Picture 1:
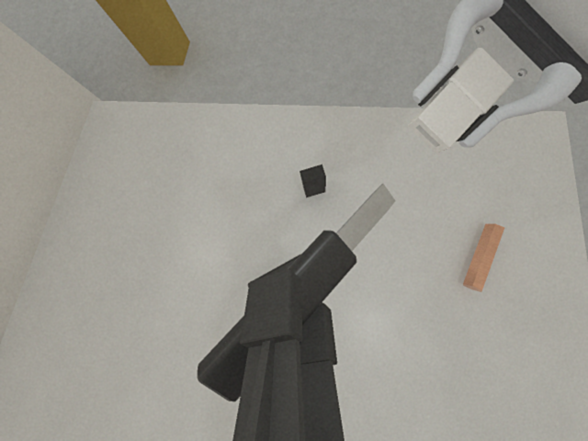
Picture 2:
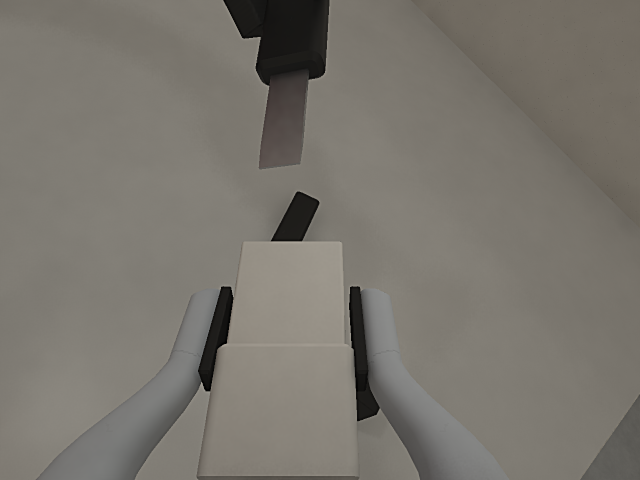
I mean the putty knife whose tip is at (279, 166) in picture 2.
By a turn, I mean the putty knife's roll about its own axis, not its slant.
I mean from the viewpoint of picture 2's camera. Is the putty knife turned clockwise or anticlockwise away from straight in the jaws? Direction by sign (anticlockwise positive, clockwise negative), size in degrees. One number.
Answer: -22
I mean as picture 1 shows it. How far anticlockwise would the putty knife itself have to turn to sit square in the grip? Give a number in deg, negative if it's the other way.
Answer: -22
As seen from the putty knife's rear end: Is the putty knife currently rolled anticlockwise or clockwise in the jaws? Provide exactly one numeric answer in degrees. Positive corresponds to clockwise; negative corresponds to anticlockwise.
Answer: -22
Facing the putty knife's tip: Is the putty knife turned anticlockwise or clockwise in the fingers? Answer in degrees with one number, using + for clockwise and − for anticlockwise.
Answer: 22
